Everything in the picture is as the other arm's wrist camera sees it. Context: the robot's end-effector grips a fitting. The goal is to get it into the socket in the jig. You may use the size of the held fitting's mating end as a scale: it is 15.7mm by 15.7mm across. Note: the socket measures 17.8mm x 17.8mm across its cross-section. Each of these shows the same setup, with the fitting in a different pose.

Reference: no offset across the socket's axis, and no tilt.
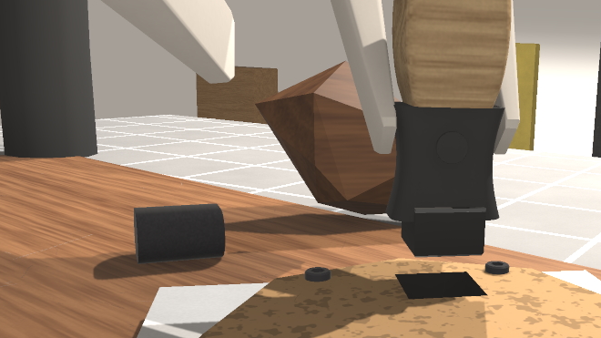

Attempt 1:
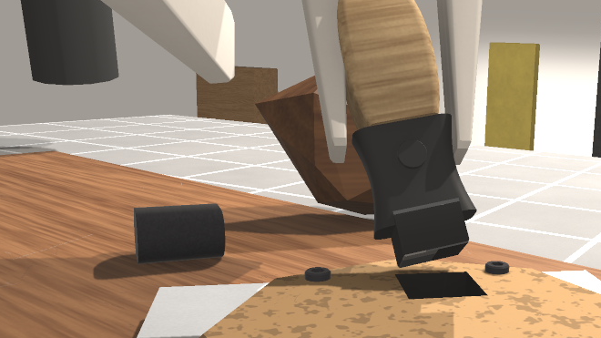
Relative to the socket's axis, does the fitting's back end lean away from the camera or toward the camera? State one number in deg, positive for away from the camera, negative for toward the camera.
25
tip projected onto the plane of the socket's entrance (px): (432, 276)
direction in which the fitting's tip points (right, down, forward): [0.25, 0.94, -0.23]

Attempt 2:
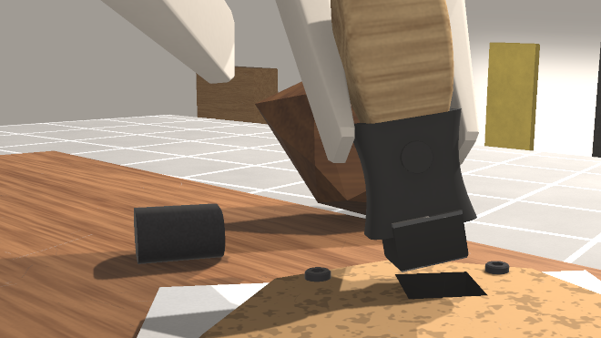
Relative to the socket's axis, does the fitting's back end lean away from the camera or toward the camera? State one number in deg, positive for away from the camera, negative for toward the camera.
2
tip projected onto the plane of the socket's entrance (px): (424, 285)
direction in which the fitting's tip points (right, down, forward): [0.15, 0.98, 0.16]

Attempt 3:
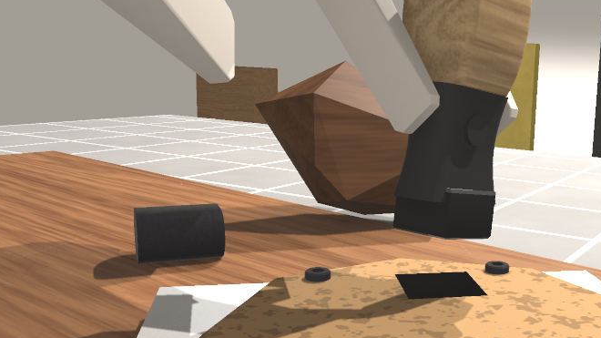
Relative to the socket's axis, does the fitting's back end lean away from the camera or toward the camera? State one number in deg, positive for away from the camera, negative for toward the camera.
8
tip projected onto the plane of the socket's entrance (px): (439, 287)
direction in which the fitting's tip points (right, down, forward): [-0.12, 0.99, 0.04]

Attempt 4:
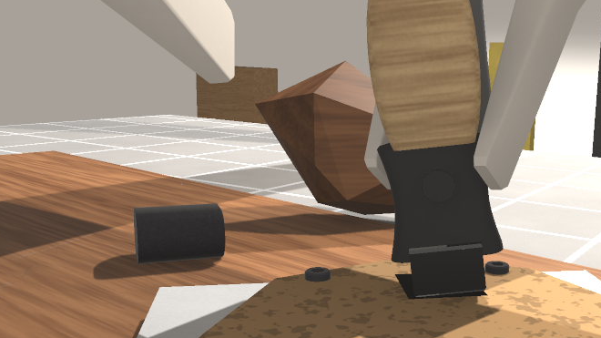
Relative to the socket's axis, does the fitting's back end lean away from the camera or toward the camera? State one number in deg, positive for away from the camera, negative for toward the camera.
-1
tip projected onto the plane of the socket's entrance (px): (450, 288)
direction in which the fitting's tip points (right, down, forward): [0.10, 0.97, 0.21]

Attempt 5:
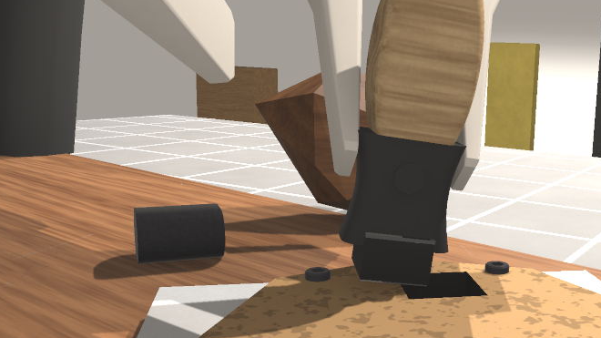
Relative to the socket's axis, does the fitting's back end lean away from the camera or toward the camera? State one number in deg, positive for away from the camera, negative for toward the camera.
2
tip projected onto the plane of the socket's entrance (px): (388, 280)
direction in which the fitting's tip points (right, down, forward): [-0.17, 0.97, 0.15]
